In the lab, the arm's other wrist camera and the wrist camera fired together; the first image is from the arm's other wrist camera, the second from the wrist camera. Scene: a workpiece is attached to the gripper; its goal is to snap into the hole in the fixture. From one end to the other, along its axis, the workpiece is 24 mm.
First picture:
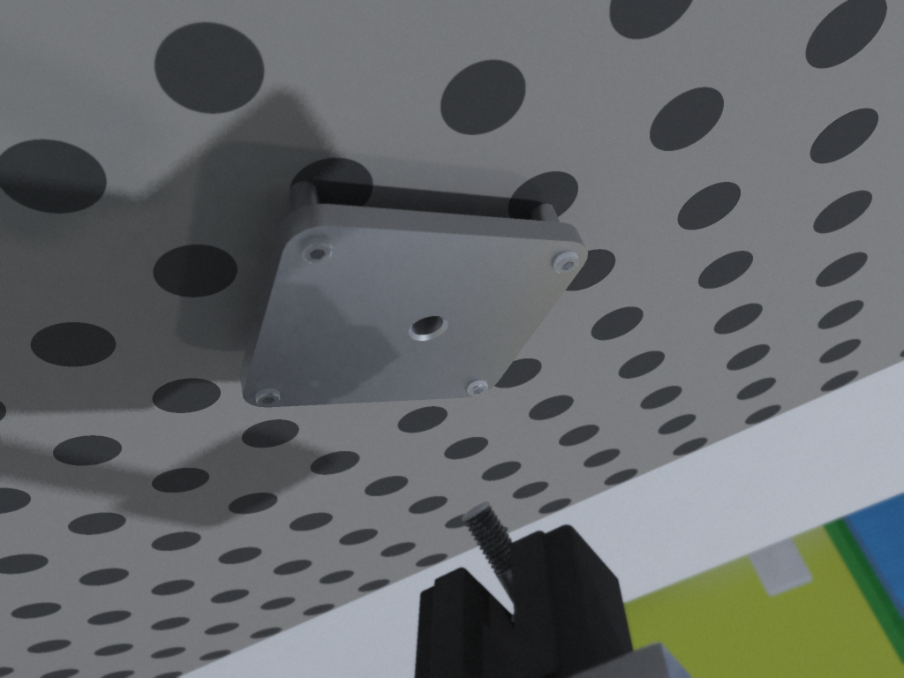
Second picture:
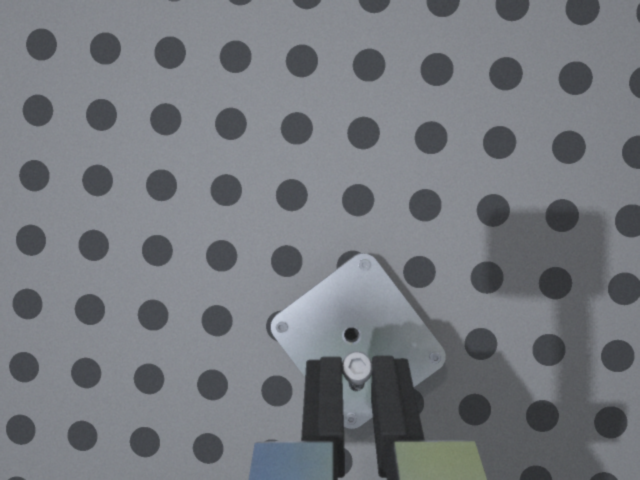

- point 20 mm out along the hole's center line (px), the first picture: [453, 407]
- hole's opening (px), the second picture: [351, 335]
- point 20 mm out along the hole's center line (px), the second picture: [353, 348]
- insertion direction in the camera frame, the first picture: [-0.27, -0.80, 0.53]
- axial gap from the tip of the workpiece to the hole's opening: 43.1 mm

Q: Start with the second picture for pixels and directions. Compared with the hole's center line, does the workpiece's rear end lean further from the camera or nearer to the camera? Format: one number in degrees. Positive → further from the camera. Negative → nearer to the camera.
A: -33
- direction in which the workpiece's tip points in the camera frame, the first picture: [-0.52, -0.85, 0.03]
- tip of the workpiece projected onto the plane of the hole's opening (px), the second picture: [351, 346]
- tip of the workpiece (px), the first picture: [474, 510]
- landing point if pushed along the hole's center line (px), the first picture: [415, 319]
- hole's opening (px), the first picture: [428, 328]

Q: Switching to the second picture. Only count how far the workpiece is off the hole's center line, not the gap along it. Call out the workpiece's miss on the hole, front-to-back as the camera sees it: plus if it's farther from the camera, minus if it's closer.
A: +5.2 mm

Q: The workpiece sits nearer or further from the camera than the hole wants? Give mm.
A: Further, 5.2 mm.
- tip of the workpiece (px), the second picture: [356, 382]
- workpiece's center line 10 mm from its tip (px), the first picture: [504, 558]
